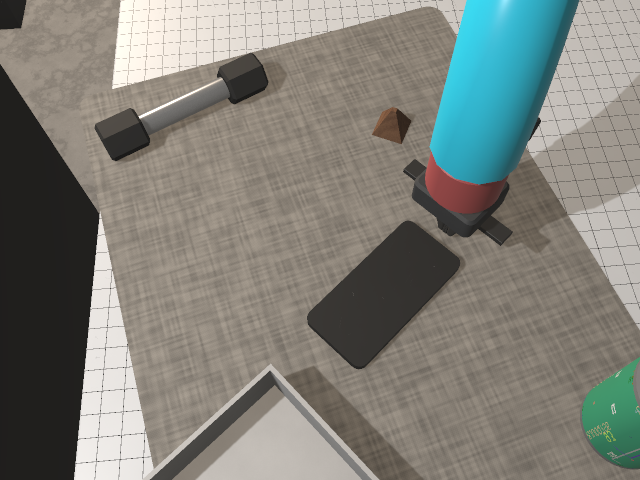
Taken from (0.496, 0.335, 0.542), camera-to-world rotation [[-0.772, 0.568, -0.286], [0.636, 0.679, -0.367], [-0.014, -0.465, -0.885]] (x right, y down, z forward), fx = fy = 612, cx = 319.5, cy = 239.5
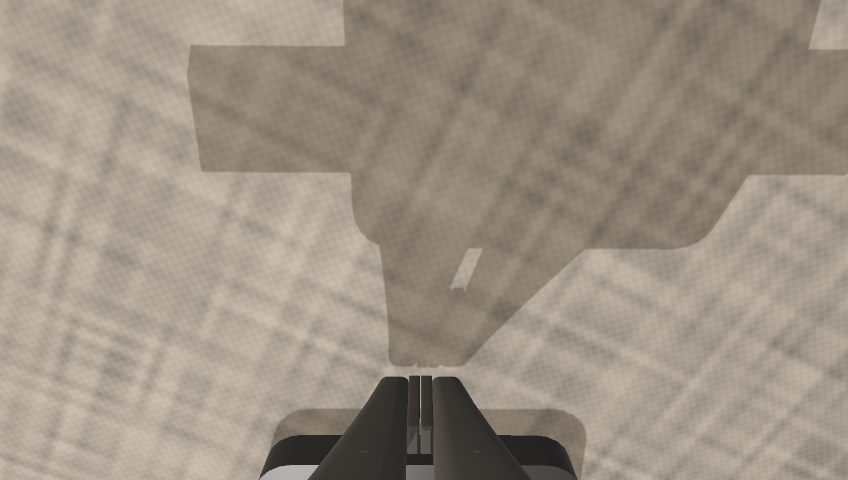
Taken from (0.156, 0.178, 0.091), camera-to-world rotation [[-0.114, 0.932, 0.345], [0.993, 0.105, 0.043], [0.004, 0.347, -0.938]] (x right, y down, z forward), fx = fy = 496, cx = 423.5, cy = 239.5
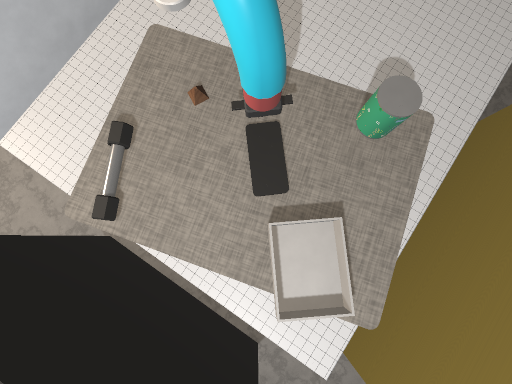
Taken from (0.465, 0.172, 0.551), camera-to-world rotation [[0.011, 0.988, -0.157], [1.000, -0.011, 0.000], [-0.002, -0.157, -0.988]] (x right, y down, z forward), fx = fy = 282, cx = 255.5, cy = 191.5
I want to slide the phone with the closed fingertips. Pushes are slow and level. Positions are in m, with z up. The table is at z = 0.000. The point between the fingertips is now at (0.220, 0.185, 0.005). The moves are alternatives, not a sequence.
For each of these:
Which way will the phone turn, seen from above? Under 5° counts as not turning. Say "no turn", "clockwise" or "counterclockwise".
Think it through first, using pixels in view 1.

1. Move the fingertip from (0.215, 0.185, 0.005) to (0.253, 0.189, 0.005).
Center of mass: (384, 291)
Path: (449, 227) to (424, 252)
Looking along the push, its line passes 0.001 m left of the center of mass.
That leaves almost no lever to turn it.
Answer: no turn

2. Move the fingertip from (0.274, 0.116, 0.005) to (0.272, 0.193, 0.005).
Center of mass: (384, 291)
Path: (359, 214) to (413, 266)
Looking along the push, its line passes 0.039 m left of the center of mass.
Pushing on the left turns it clockwise.
Answer: clockwise
